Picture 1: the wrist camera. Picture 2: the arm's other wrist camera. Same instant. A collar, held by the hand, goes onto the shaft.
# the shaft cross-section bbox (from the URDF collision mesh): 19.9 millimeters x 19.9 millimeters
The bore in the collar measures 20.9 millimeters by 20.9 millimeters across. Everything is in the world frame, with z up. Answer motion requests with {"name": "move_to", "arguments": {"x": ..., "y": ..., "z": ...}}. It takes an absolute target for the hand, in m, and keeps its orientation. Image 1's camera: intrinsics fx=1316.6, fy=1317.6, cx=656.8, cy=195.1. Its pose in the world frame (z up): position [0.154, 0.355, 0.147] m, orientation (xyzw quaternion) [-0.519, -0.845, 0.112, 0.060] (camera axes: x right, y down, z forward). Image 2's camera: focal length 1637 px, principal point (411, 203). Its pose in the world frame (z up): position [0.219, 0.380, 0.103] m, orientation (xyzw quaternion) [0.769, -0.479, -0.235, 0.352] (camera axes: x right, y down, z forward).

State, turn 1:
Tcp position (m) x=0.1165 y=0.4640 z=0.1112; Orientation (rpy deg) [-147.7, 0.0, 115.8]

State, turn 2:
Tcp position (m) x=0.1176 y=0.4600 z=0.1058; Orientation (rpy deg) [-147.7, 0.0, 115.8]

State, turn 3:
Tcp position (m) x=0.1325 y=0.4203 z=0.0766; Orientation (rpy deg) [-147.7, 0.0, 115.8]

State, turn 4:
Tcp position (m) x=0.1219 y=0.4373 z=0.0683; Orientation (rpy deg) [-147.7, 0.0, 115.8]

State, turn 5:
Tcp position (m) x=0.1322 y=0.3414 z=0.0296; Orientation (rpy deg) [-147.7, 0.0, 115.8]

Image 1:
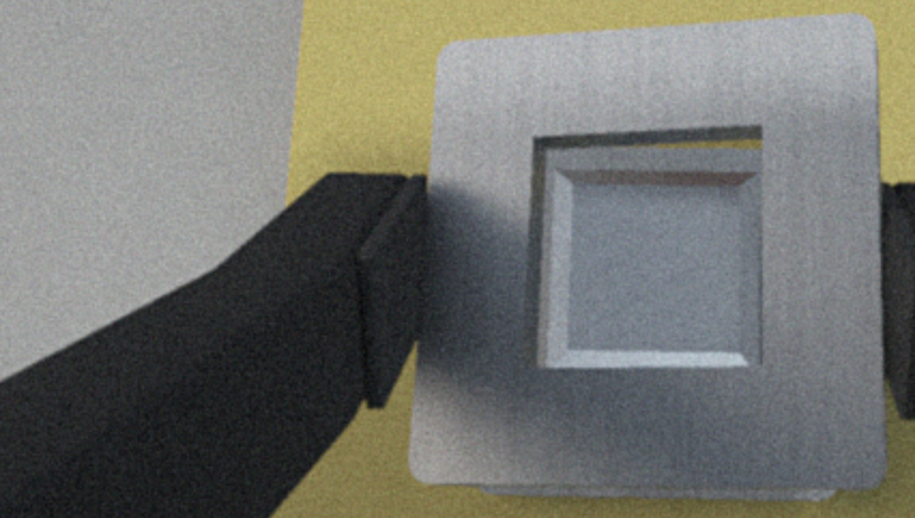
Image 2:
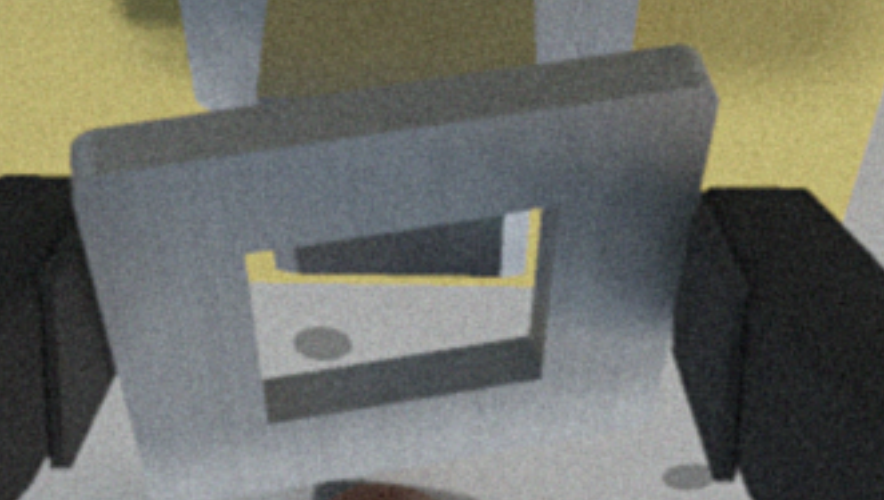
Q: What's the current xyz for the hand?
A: x=0.1322 y=0.3414 z=0.0296
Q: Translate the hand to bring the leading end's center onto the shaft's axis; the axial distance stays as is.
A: {"name": "move_to", "arguments": {"x": 0.1320, "y": 0.3413, "z": 0.0296}}
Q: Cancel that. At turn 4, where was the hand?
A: x=0.1219 y=0.4373 z=0.0683
